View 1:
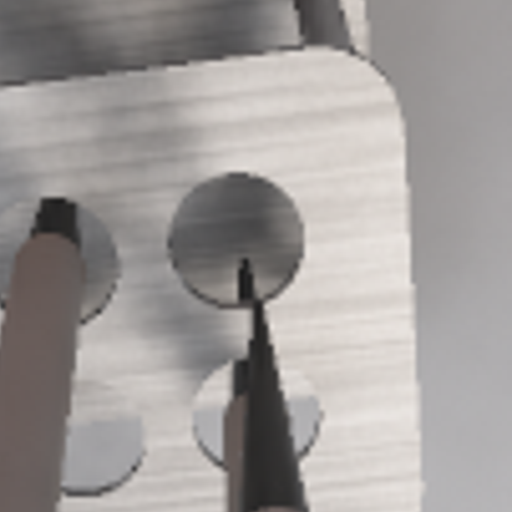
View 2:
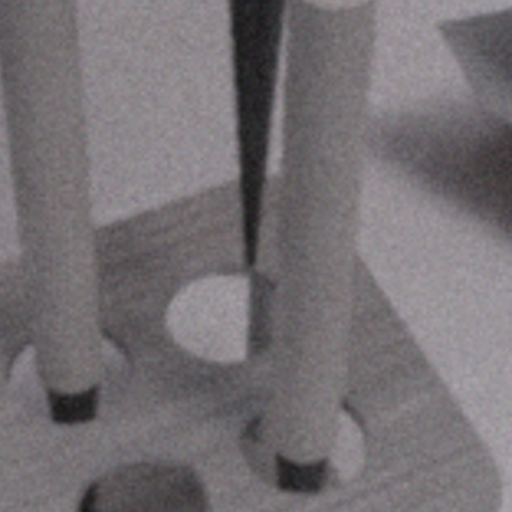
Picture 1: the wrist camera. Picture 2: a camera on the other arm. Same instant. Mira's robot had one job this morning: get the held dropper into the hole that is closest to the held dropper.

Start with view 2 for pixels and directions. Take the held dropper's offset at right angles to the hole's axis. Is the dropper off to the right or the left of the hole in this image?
The right
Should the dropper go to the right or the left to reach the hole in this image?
The left
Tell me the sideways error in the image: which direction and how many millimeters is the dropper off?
Right, 2.4 mm
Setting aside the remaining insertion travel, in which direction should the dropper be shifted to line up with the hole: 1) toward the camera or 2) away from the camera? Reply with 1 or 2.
2
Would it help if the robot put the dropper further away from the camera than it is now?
Yes
